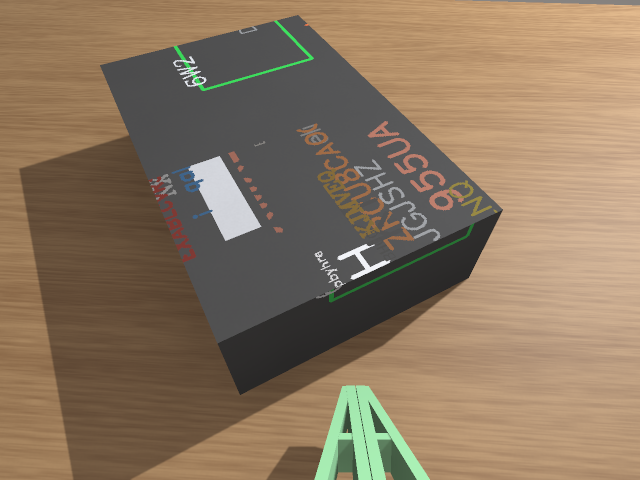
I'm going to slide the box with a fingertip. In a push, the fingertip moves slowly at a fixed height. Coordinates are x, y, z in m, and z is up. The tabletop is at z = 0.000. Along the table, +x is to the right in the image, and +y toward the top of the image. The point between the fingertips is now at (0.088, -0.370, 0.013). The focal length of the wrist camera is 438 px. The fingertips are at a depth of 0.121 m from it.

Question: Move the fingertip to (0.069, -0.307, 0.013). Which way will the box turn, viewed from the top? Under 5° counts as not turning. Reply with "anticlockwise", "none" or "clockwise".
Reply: none

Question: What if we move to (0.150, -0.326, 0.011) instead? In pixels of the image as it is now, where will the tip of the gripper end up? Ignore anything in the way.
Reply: (528, 270)

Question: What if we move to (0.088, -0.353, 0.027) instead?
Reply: (355, 319)
